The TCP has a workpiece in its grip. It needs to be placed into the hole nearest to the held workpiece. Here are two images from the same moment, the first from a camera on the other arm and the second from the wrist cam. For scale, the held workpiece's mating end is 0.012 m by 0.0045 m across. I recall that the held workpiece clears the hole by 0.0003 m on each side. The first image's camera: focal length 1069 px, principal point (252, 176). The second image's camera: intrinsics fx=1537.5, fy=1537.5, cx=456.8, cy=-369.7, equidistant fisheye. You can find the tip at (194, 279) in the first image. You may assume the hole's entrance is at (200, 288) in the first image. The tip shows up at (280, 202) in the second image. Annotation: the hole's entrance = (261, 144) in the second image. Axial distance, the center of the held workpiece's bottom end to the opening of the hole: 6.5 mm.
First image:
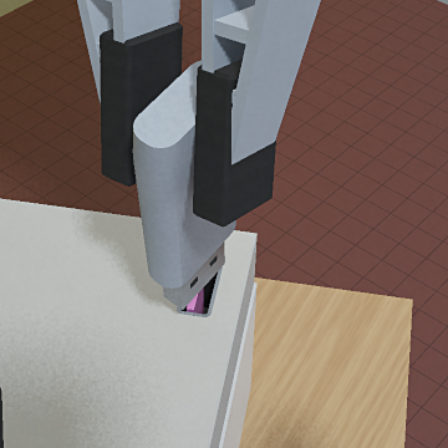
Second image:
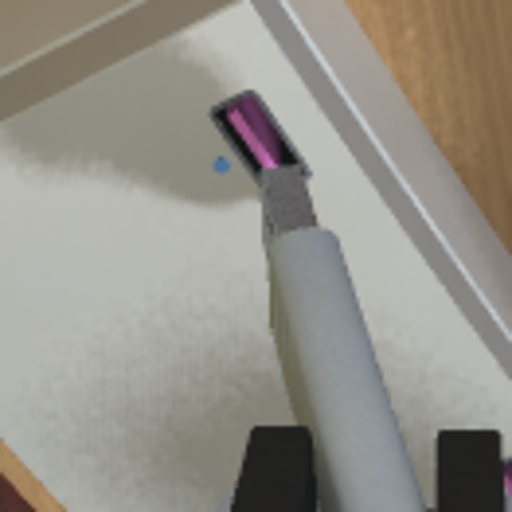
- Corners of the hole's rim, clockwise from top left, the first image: (193, 262), (219, 266), (207, 314), (179, 311)
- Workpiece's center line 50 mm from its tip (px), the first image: (185, 112)
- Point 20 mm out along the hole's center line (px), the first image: (200, 207)
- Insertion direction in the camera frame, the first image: [-0.04, 0.76, 0.65]
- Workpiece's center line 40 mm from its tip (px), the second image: (366, 495)
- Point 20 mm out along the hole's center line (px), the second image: (263, 240)
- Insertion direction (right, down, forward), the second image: [-0.13, -0.19, 0.97]
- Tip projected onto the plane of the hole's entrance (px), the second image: (279, 172)
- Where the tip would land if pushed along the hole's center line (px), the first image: (194, 305)

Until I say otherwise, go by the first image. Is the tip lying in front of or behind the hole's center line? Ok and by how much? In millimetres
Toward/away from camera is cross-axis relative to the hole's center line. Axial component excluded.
In front, 4.2 mm

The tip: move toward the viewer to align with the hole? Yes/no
No

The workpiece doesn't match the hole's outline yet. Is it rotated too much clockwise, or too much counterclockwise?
It's rotated too much clockwise.

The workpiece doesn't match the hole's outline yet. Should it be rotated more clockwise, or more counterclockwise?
It should be rotated more counterclockwise.

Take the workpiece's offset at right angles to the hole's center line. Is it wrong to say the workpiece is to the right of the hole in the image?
Yes

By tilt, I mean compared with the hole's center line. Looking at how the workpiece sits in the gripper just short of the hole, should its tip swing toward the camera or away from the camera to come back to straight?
Its tip should swing 16° toward the camera.

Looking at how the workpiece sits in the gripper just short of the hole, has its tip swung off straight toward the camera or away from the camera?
Its tip has swung 16° away from the camera.

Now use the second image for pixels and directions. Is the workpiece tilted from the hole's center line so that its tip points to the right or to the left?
Left

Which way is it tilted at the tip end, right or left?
left
